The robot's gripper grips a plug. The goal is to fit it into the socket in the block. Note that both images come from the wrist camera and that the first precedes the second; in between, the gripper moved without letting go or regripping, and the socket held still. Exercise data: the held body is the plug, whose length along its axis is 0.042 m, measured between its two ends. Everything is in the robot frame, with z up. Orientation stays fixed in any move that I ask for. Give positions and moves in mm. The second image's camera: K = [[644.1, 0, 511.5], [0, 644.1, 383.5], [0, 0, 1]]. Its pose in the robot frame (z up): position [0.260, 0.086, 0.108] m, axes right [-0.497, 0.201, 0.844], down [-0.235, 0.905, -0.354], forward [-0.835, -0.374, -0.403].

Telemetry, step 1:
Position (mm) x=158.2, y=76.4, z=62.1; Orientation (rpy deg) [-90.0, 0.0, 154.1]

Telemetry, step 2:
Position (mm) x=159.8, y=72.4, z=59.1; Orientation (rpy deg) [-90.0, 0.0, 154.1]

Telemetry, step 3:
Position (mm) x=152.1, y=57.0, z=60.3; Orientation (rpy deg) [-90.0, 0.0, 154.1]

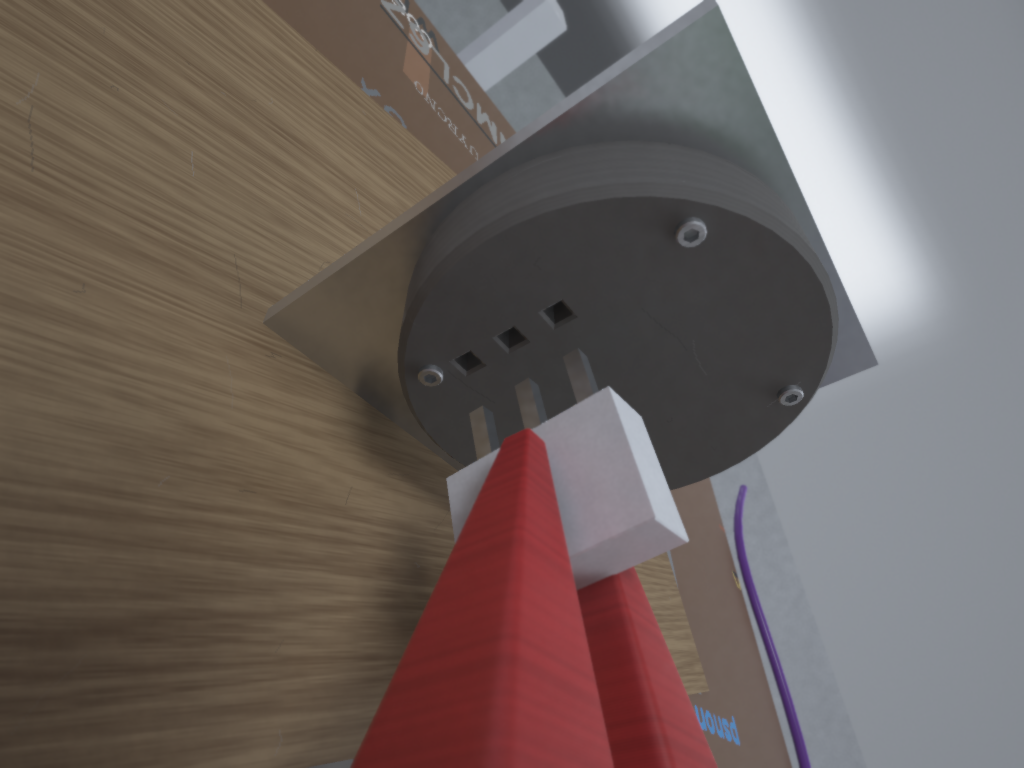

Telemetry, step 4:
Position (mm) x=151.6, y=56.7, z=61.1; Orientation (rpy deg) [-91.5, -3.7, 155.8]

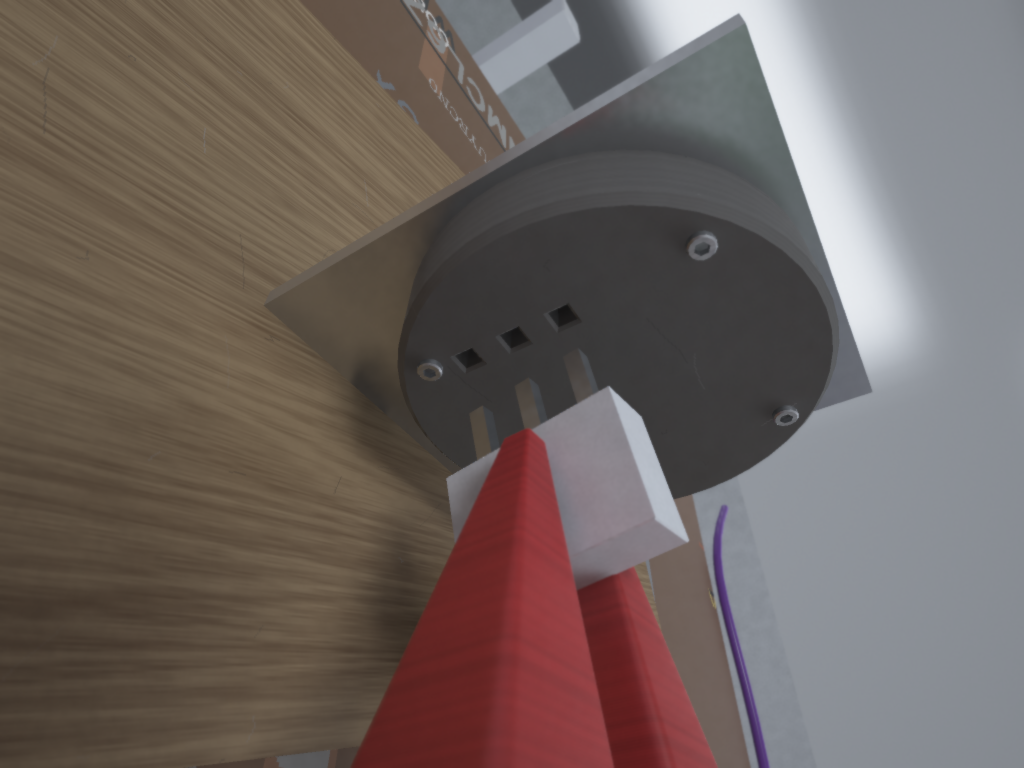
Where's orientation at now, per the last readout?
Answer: [-91.5, -3.7, 155.8]

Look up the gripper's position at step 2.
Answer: x=159.8, y=72.4, z=59.1
